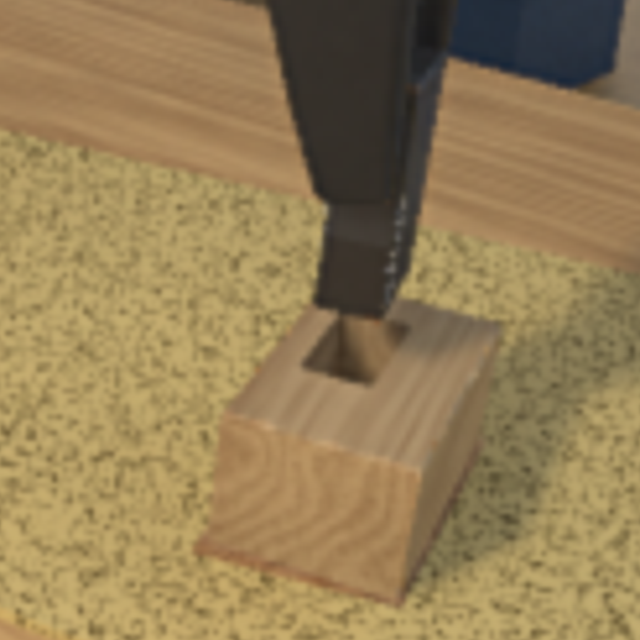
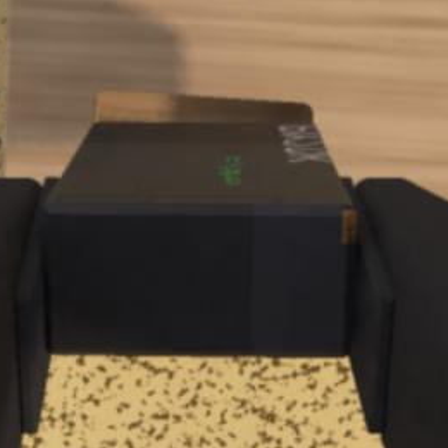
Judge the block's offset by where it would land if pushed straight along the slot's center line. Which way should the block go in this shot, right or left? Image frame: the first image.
It should go right.
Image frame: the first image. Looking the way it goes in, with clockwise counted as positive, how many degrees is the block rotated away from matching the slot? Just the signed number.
-3.8
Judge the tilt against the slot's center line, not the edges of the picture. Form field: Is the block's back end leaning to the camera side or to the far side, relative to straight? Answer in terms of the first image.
The back end leans 2.8° to the far side.
